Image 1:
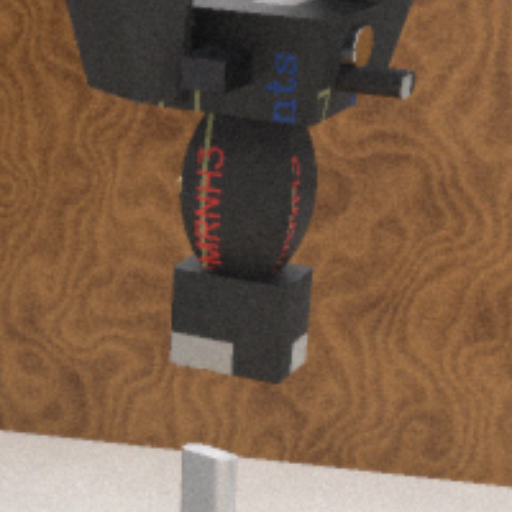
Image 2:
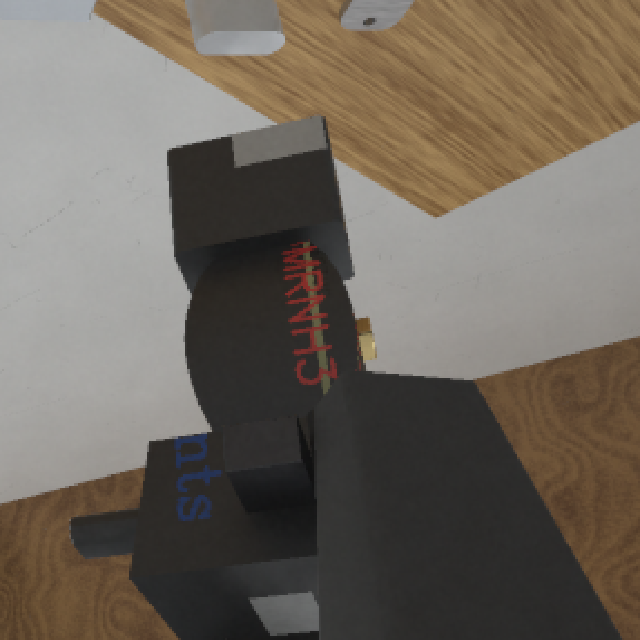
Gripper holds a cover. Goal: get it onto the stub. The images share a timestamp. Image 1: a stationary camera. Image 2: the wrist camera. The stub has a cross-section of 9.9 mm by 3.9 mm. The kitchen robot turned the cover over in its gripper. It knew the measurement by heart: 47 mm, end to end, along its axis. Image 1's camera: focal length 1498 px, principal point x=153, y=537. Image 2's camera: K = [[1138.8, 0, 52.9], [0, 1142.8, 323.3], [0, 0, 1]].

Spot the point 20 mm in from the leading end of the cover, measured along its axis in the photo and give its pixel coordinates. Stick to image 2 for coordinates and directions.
x=272, y=323
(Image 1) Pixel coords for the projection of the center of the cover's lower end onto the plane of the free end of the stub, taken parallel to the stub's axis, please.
x=233, y=448
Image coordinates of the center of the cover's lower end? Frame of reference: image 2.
x=252, y=161
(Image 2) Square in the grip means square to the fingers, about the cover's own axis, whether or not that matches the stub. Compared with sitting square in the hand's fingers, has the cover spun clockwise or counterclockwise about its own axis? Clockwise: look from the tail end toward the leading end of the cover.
Counterclockwise
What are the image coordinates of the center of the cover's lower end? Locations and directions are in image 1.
x=237, y=362
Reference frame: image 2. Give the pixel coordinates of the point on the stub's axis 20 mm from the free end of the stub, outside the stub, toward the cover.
x=282, y=206
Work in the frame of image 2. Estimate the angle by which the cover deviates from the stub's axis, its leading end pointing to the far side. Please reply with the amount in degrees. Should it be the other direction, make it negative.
+9.9
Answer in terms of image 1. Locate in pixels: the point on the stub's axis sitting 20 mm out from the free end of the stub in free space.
x=216, y=305
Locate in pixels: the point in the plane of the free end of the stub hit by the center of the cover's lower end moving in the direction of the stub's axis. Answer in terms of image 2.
x=229, y=68
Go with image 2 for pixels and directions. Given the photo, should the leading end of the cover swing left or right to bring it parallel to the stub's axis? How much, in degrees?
5.1° left
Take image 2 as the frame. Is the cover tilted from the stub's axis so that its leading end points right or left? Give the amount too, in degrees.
5.1° right
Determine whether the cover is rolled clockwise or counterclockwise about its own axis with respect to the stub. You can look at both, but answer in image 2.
Counterclockwise
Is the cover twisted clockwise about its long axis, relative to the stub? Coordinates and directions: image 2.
No
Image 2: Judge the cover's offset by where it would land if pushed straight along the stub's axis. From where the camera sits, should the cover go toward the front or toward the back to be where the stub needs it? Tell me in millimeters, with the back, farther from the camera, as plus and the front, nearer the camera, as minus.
-4 mm
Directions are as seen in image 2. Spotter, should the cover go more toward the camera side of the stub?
Yes
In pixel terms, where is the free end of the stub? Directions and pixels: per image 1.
x=210, y=451
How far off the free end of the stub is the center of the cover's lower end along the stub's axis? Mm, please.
12 mm
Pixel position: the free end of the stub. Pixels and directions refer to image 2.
x=240, y=43
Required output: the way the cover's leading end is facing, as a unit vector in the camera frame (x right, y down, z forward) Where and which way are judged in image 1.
[-0.03, 0.89, 0.46]
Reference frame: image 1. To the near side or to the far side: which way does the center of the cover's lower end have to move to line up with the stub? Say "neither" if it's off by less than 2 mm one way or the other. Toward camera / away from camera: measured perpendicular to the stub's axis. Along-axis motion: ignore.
Near side
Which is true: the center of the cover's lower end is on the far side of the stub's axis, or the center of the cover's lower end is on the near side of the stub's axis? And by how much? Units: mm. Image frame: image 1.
3 mm to the far side
